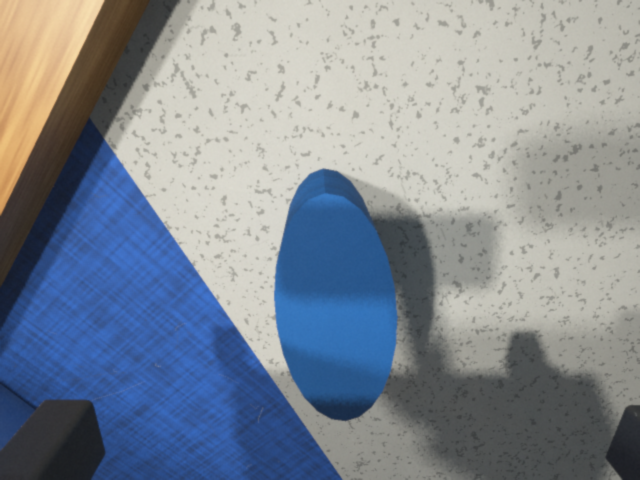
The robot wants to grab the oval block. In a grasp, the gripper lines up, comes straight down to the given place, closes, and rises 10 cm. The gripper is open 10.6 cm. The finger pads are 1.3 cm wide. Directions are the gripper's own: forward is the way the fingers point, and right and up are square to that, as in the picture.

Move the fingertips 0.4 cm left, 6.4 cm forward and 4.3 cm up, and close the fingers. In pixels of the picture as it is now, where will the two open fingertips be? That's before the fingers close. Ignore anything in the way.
[166, 158] and [498, 164]

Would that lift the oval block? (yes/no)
no
